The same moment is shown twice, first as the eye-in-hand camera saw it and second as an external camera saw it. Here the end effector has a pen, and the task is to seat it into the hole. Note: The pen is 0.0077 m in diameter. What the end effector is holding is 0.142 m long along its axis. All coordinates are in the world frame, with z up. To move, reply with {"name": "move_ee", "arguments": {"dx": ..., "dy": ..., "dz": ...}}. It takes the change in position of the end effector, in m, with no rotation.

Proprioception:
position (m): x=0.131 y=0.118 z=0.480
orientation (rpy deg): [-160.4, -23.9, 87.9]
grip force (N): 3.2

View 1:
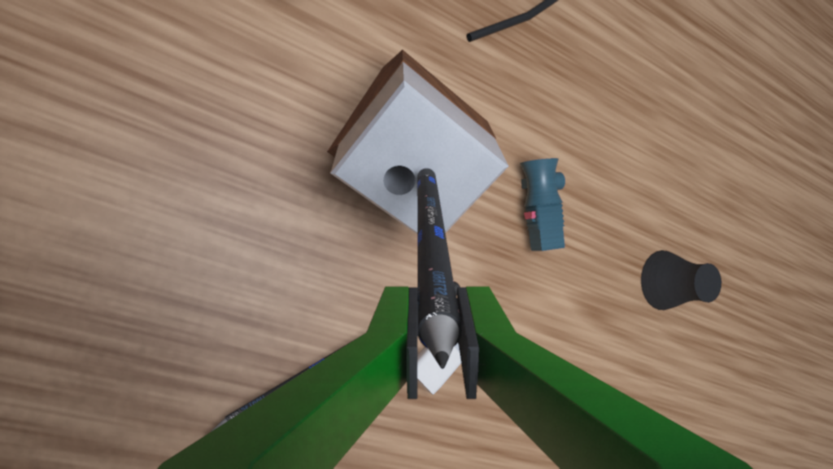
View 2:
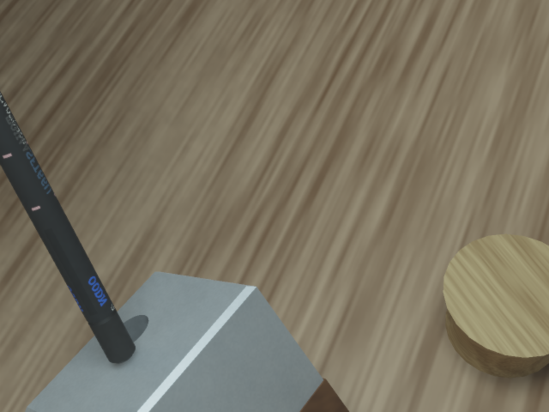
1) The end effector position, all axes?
x=0.131 y=0.118 z=0.480
